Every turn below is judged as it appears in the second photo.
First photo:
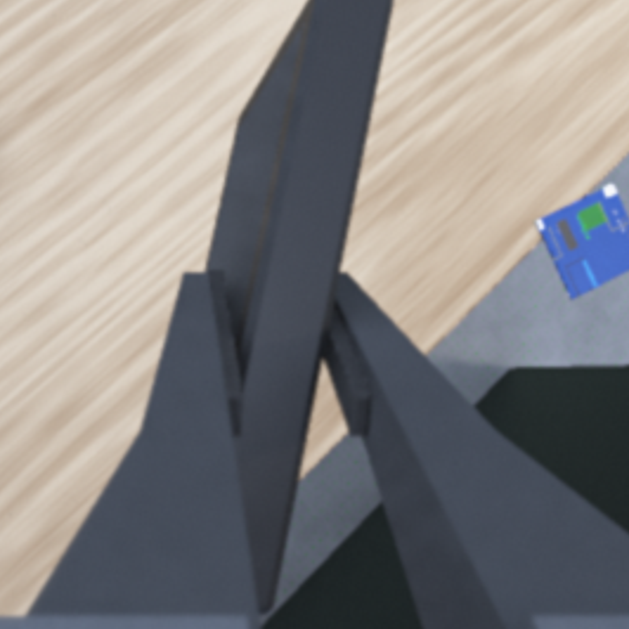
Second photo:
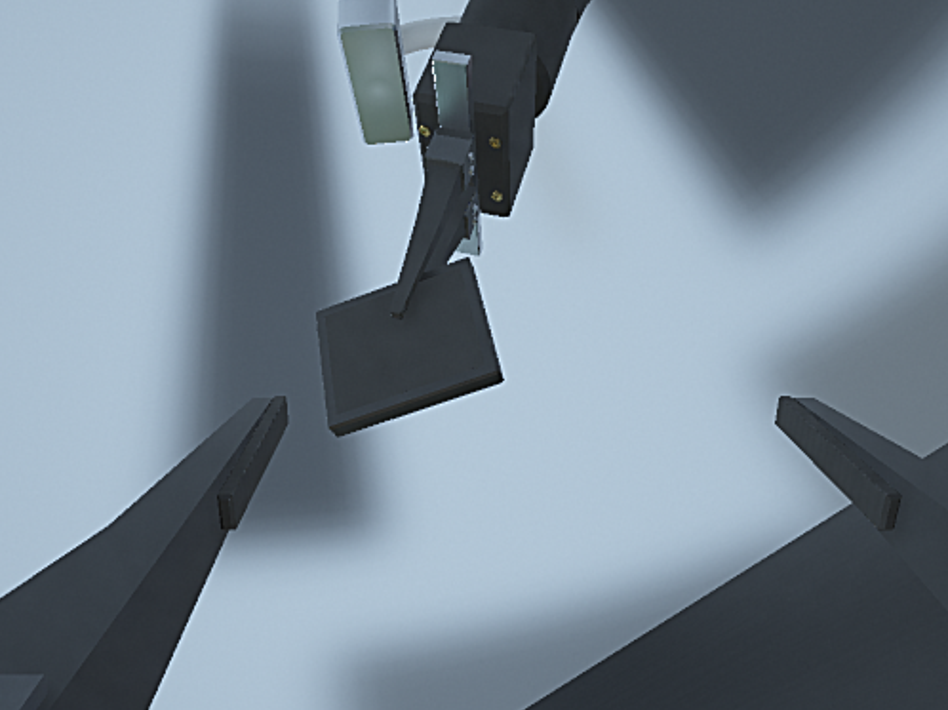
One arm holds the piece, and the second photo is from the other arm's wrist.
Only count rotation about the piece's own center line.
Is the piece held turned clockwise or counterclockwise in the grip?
Counterclockwise
